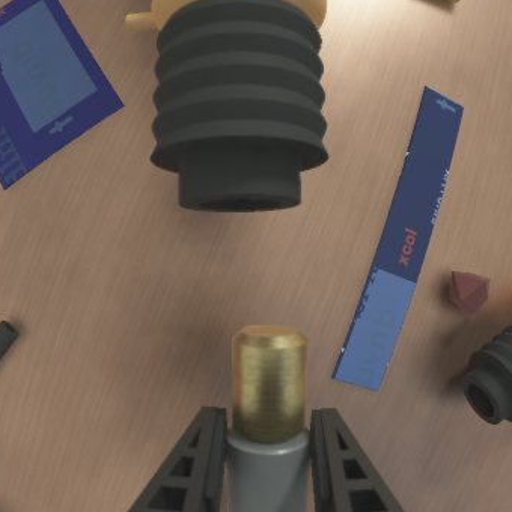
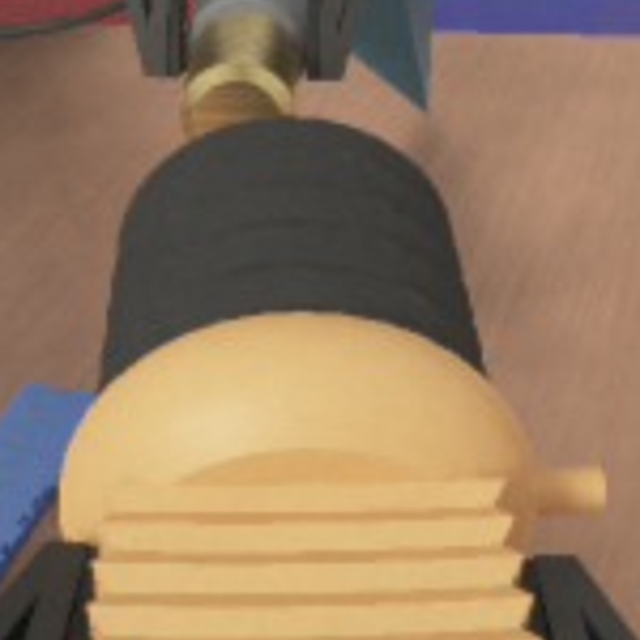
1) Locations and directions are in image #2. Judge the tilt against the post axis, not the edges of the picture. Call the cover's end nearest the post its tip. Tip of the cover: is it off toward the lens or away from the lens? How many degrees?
Toward the lens, 4°

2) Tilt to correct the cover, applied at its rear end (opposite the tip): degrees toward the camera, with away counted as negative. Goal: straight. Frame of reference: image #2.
4°

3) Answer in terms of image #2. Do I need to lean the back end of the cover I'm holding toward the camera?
Yes.

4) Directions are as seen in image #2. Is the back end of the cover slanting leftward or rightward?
It slants rightward.

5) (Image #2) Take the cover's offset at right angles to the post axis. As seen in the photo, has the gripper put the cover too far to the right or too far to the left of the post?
It has put it too far to the right.
